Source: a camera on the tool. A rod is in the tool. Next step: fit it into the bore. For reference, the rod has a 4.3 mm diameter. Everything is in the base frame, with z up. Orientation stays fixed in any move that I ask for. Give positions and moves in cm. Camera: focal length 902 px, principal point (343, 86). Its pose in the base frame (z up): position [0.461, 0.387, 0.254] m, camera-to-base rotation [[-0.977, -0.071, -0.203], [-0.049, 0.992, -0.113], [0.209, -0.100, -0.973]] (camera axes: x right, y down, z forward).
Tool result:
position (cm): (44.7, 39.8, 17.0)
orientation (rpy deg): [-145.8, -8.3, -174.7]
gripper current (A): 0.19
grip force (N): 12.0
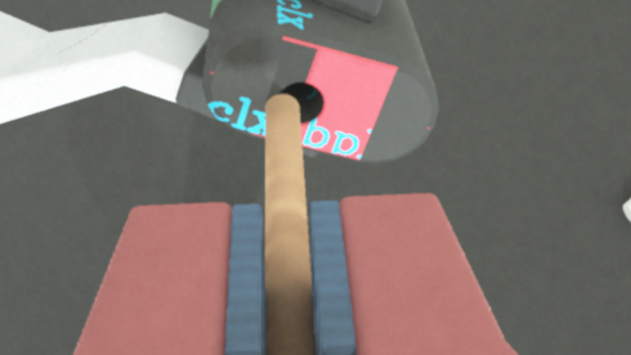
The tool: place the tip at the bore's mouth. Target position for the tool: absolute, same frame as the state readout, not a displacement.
(44.5, 39.7, 17.0)
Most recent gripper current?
0.19 A
